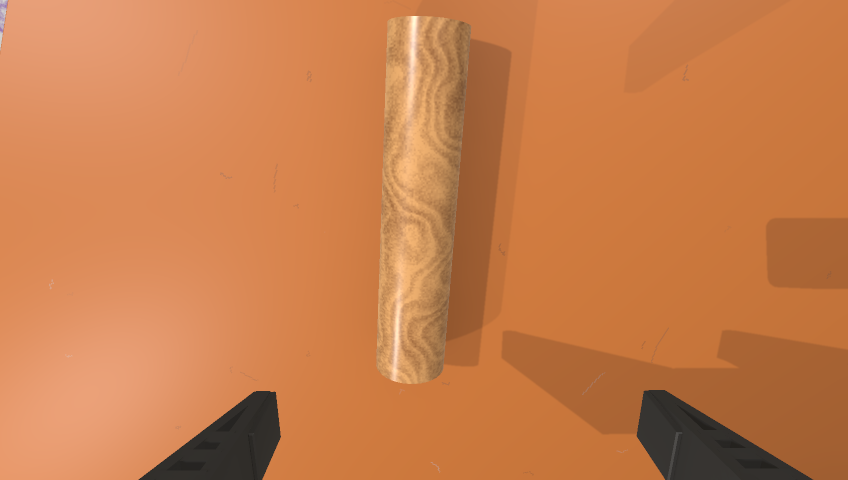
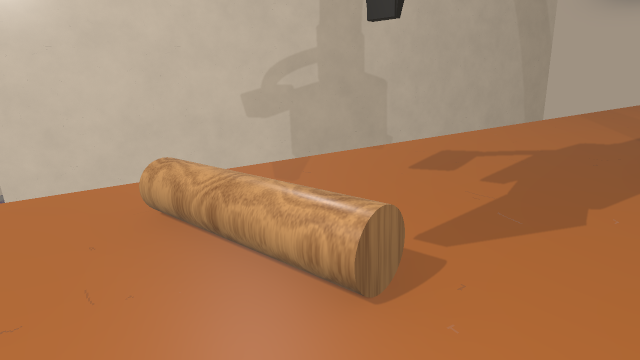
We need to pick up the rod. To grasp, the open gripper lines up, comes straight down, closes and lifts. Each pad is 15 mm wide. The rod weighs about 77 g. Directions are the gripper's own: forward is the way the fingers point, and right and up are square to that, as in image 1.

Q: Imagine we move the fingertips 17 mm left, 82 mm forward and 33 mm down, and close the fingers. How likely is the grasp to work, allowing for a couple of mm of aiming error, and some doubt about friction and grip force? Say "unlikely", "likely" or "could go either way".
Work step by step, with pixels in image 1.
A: Open fingertips: (303, 360) and (513, 359)
Their height above the table: 19 mm
Way in: clear.
The fingers overlap it by 14 mm from their tips.
Width at the pads: 32 mm
Once gripped, the pads press on it about 15° from head-on.
Weight: about 77 g
Center of mass: (418, 212), 72 mm horizontally from the middle of where it's gripped
The pads can hold that.
Answer: likely

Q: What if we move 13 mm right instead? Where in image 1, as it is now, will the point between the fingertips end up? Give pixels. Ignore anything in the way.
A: (504, 413)
